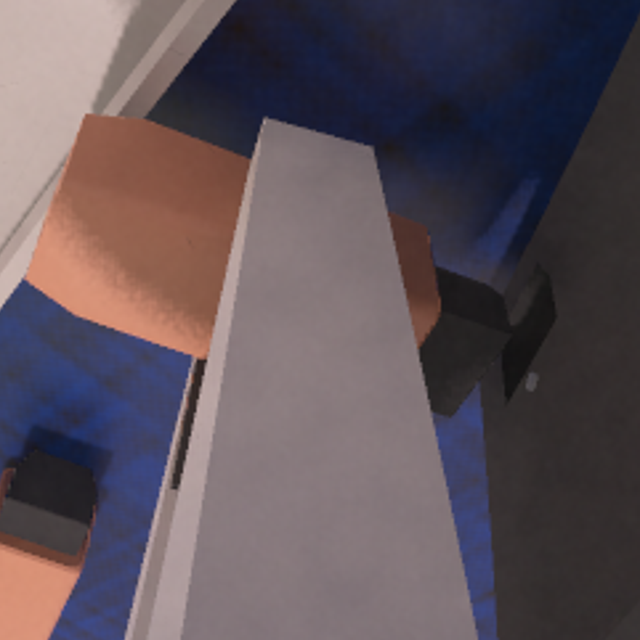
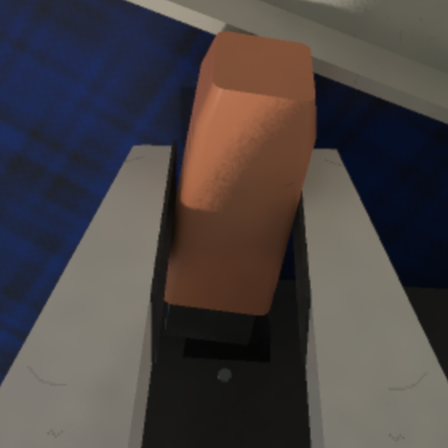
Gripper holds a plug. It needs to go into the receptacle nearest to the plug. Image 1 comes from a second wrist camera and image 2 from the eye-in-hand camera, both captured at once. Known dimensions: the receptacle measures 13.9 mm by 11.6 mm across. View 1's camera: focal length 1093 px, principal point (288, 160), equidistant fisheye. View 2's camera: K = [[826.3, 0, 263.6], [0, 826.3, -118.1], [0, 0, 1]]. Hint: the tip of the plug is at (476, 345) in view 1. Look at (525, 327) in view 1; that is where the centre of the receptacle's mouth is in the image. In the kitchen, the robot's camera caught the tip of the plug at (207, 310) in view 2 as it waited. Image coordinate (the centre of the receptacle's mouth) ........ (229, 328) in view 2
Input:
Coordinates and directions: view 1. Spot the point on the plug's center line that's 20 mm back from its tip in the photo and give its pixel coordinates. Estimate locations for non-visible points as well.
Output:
(312, 288)

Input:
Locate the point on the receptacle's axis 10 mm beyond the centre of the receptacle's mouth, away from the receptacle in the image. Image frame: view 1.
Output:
(441, 307)

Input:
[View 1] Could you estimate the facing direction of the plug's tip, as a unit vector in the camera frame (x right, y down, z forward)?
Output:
[0.91, 0.35, 0.21]

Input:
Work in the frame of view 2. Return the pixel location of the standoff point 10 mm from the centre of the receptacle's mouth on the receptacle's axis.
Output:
(230, 282)

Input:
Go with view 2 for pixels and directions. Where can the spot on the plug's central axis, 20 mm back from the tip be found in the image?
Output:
(228, 218)

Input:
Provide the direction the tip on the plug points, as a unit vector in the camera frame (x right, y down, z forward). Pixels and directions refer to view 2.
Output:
[-0.19, 0.90, 0.39]

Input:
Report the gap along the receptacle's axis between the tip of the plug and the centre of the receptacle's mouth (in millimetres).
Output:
4.6 mm

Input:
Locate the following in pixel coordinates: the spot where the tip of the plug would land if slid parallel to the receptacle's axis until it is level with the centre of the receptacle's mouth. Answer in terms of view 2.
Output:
(207, 332)

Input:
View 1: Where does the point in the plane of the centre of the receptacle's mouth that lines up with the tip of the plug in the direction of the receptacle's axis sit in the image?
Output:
(514, 354)

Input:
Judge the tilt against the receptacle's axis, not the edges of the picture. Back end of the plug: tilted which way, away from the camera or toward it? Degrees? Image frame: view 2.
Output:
Toward the camera, 3°

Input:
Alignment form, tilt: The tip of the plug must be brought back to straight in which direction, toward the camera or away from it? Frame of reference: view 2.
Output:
The tip must be brought back 3° toward the camera.

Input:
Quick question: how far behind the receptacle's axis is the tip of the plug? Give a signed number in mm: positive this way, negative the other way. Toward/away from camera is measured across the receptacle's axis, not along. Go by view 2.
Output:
-0.6

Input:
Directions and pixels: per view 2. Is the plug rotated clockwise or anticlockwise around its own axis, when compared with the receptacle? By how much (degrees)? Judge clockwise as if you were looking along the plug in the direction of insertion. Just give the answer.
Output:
anticlockwise, 3°

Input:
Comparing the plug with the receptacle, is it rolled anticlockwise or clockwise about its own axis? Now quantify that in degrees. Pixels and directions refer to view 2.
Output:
anticlockwise, 3°

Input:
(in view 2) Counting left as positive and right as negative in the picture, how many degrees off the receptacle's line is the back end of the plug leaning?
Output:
-9°

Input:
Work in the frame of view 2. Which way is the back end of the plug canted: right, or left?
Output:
It's canted right.

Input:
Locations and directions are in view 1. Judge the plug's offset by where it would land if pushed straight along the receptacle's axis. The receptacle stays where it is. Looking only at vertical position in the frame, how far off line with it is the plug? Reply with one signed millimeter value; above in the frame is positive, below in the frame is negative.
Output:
-3.2 mm

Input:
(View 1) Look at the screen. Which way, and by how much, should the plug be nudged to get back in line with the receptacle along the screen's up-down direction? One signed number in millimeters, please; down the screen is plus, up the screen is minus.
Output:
-3.2 mm
